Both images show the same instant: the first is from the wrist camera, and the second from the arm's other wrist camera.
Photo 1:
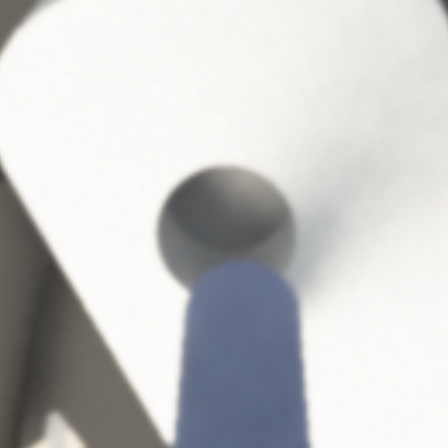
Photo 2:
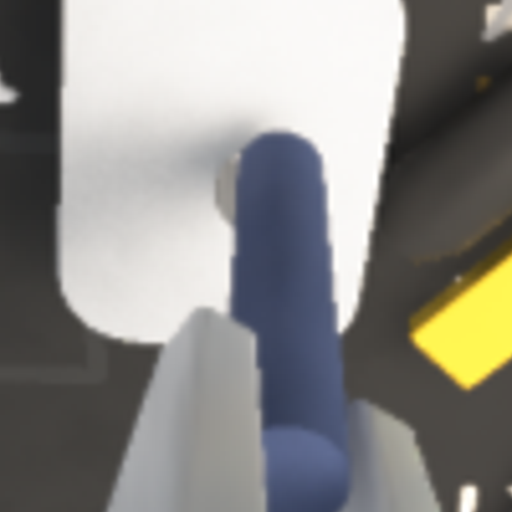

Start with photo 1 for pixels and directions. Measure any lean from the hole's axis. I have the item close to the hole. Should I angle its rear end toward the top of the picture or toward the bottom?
Top
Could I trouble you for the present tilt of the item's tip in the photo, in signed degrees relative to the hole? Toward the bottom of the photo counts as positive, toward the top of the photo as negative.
-2°
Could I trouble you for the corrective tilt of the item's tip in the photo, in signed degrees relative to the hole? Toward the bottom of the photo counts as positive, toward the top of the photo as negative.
+2°
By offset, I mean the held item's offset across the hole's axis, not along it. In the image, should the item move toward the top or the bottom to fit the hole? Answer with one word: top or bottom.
top
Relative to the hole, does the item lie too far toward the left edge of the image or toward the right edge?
It lies too far toward the right edge.
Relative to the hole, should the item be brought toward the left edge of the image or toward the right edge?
It should be brought toward the left edge.
